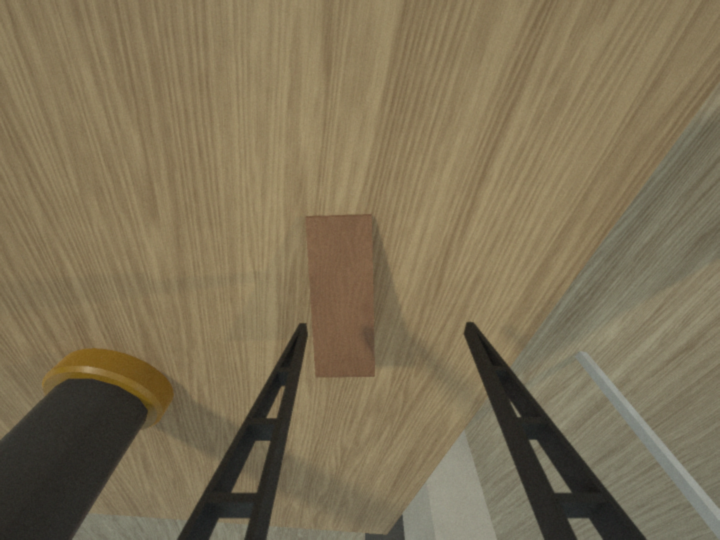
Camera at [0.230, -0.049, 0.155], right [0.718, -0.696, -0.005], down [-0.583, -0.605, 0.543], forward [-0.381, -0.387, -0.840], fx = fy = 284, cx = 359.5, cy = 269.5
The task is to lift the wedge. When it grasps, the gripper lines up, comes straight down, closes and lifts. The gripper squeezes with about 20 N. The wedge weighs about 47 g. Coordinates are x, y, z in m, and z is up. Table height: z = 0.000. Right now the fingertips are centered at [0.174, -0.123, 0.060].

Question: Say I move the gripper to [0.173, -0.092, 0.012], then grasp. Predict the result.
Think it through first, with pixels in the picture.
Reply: Open fingertips: [276, 238] and [405, 237]
Their height above the table: 0.012 m
Way in: clear.
Between the pads: nothing. They close 0.004 m short of it.
Answer: The fingers miss it, and close on air.

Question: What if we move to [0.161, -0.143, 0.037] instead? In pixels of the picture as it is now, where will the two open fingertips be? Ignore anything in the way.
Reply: [325, 328] and [452, 327]

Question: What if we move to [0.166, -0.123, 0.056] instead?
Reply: [298, 331] and [449, 329]

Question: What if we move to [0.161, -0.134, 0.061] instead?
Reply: [306, 354] and [455, 353]

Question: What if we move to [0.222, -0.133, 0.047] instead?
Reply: [398, 265] and [561, 263]
